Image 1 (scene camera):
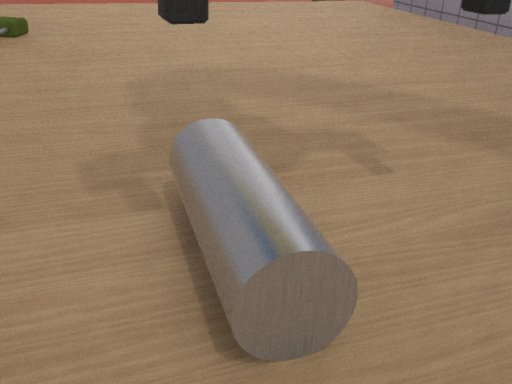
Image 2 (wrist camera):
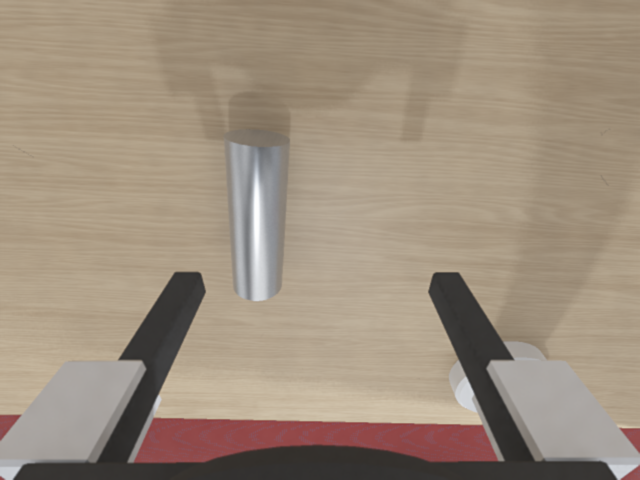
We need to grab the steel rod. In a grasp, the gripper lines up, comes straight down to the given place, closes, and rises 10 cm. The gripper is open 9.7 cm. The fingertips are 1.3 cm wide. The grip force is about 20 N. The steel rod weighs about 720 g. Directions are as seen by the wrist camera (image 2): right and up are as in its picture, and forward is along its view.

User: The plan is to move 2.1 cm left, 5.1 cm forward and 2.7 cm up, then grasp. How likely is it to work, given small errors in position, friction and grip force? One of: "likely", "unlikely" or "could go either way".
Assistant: could go either way
